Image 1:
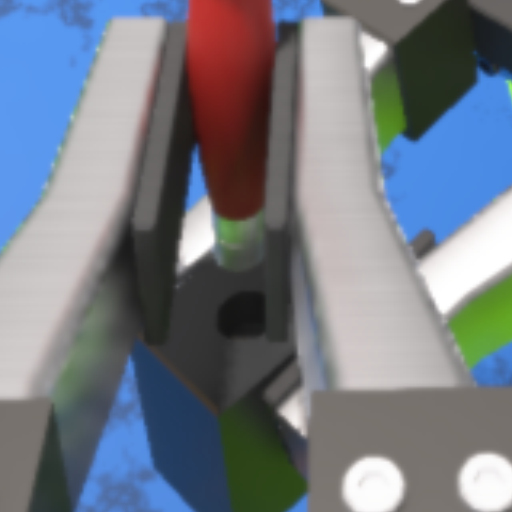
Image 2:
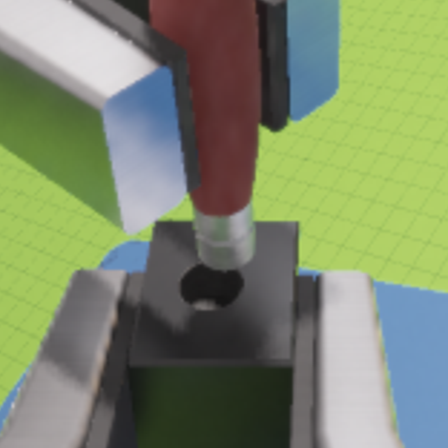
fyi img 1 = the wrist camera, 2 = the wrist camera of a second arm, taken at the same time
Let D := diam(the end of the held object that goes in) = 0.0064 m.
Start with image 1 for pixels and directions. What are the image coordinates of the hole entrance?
[245, 314]
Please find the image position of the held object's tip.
[240, 251]
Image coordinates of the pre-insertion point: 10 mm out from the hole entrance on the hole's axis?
[238, 259]
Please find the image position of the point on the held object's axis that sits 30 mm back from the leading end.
[232, 62]
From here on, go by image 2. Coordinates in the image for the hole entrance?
[210, 284]
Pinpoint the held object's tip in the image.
[227, 249]
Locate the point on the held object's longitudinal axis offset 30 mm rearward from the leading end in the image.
[205, 36]
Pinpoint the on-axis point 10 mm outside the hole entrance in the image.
[207, 224]
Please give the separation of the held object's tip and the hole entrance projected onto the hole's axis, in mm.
8.1 mm
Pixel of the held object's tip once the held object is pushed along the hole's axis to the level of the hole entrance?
[229, 297]
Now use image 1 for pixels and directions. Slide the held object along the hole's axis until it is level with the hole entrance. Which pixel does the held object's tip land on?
[245, 294]
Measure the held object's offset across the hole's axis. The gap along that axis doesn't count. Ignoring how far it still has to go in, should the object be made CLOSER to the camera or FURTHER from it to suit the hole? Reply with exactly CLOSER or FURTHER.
CLOSER
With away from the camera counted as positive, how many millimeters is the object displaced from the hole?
2.9 mm
